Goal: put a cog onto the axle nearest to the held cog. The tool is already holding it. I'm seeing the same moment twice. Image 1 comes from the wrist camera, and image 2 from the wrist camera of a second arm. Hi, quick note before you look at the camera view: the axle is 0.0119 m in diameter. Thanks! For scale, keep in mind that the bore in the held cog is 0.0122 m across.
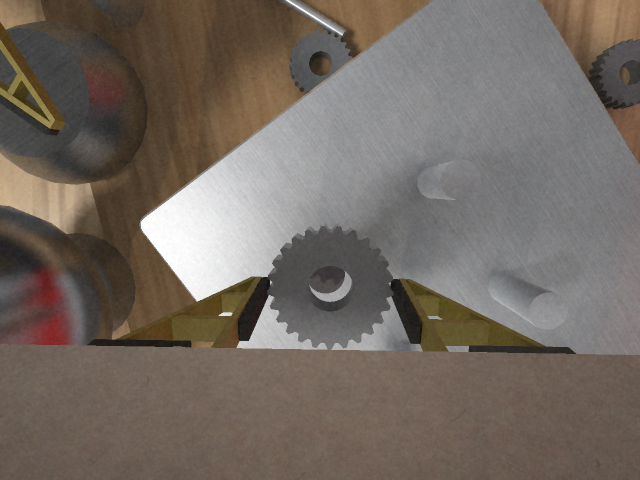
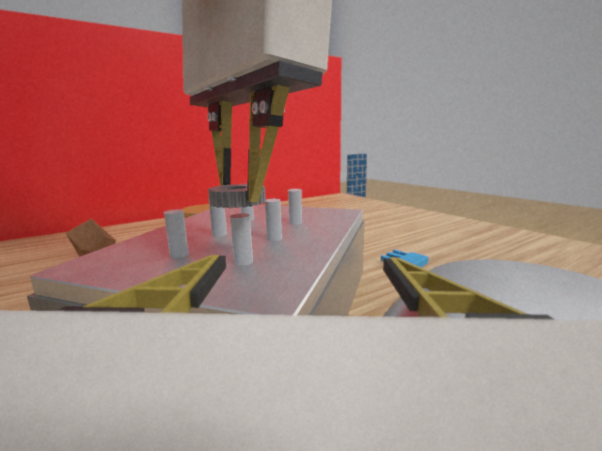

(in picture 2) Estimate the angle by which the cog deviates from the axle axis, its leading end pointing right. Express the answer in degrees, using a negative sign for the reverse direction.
0
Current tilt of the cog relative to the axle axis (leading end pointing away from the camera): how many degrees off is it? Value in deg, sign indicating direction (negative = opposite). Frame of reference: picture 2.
0
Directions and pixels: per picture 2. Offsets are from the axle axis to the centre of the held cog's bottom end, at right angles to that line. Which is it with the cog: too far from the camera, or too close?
Too far from the camera, 1 mm.
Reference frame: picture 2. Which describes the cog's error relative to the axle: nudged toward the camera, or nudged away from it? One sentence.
It's nudged away from the camera.
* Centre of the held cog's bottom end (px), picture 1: [330, 280]
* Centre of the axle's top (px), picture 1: [325, 274]
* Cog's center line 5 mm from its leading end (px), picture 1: [330, 285]
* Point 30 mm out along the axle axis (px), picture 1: [323, 303]
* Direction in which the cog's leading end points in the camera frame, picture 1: [0.01, -0.13, 0.99]
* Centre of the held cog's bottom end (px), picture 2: [238, 202]
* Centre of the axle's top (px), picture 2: [240, 215]
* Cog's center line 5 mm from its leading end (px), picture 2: [237, 194]
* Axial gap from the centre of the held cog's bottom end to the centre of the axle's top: 8 mm
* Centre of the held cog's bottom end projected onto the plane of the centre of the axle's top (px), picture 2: [239, 215]
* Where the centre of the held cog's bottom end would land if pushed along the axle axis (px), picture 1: [330, 274]
